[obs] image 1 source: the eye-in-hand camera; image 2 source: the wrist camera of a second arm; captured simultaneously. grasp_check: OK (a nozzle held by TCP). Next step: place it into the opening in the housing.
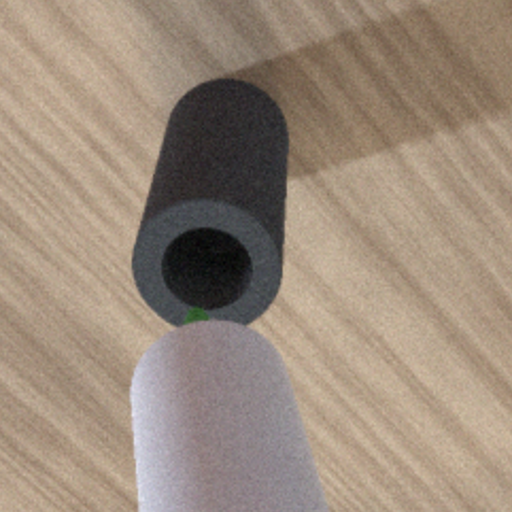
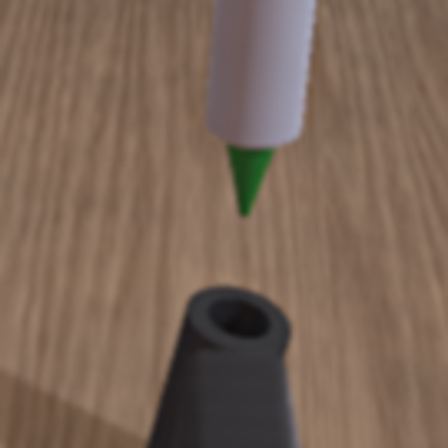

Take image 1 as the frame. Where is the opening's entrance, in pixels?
[206, 269]
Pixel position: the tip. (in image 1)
[196, 315]
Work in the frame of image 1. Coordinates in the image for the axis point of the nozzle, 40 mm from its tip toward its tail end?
[227, 483]
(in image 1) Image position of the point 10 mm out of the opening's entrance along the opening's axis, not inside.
[202, 300]
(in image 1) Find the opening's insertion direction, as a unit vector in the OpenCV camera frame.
[0.04, -0.58, 0.81]
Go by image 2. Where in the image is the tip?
[244, 214]
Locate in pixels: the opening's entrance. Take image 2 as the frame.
[239, 318]
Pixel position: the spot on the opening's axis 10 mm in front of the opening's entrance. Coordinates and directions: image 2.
[250, 281]
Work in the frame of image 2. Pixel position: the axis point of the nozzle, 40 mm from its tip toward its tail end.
[261, 34]
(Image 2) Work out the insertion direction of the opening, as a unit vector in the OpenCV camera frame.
[-0.16, 0.84, 0.52]
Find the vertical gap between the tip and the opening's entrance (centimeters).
3.03 cm
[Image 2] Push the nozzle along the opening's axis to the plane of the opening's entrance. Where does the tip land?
[210, 328]
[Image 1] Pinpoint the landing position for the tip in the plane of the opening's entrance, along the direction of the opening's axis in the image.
[211, 218]
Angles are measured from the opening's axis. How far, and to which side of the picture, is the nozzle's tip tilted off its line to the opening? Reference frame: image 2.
10° to the right
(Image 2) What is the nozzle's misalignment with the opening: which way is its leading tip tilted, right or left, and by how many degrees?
Right, 10 degrees
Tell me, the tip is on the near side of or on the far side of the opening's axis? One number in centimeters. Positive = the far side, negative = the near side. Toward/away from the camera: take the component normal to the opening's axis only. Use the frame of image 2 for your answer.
-0.70
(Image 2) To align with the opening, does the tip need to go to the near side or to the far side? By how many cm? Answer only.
far side, 0.70 cm
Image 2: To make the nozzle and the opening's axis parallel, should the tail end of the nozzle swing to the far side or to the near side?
near side
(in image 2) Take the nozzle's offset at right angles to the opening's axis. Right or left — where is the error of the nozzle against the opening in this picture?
Left
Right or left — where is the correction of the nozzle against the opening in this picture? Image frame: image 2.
Right
